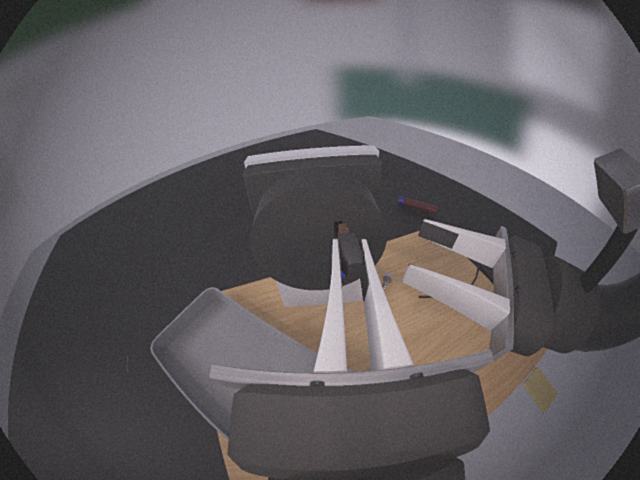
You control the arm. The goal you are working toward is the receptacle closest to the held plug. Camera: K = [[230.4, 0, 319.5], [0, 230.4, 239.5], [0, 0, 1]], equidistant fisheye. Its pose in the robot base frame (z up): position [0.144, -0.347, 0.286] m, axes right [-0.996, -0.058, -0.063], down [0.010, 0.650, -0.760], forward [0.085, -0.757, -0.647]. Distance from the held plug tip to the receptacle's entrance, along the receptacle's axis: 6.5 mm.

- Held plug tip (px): (341, 231)
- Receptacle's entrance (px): (338, 229)
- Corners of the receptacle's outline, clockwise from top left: (333, 221), (342, 221), (342, 236), (334, 237)
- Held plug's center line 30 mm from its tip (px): (352, 264)
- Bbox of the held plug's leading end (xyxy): [337, 223, 345, 239]
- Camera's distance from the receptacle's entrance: 15.0 cm
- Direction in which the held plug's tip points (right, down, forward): [-0.12, -0.59, 0.80]
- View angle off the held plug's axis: 37°
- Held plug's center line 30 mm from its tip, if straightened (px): (349, 267)
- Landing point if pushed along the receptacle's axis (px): (340, 225)
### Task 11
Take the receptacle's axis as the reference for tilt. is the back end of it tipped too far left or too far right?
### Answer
right
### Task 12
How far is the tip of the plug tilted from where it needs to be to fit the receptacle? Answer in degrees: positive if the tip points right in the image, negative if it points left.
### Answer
-4°
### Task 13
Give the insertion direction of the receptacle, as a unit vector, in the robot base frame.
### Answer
[0.12, -0.99, 0.00]
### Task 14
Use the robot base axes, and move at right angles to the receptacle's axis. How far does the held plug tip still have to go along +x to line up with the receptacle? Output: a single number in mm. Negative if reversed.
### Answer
+1
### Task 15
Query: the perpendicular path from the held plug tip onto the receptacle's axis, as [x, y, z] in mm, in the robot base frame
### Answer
[1.5, 0.2, -2.9]
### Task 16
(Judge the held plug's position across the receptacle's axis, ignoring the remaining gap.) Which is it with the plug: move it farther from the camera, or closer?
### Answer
Move it farther from the camera, 3 mm.
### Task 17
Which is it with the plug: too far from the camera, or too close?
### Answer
Too close to the camera, 3 mm.
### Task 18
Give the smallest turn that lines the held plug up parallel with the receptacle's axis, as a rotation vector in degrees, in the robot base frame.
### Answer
[-3, 0, -4]
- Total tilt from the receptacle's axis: 5°
